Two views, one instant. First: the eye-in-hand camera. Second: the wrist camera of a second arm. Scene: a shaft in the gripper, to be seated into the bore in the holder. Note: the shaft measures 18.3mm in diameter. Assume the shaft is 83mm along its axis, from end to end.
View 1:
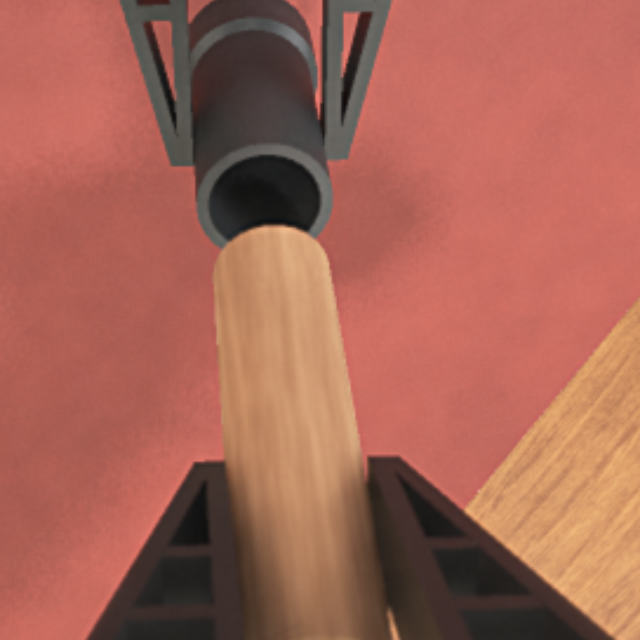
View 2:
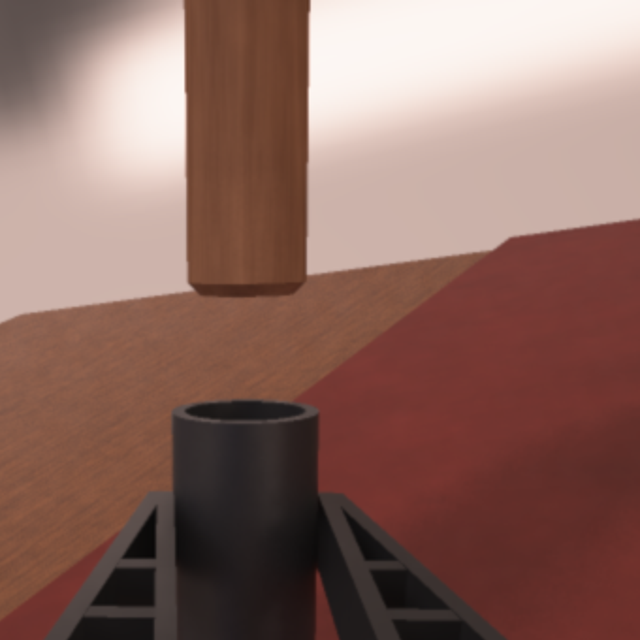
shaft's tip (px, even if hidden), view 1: (270, 267)
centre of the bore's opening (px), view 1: (264, 204)
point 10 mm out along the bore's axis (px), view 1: (268, 238)
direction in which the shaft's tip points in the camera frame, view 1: [-0.02, -0.69, 0.72]
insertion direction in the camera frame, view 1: [-0.02, -0.69, 0.72]
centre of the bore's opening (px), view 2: (244, 410)
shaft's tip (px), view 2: (246, 294)
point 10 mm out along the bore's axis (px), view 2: (244, 347)
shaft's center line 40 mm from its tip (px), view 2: (246, 18)
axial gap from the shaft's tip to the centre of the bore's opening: 18 mm
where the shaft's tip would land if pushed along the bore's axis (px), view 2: (246, 410)
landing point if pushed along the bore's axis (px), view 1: (263, 204)
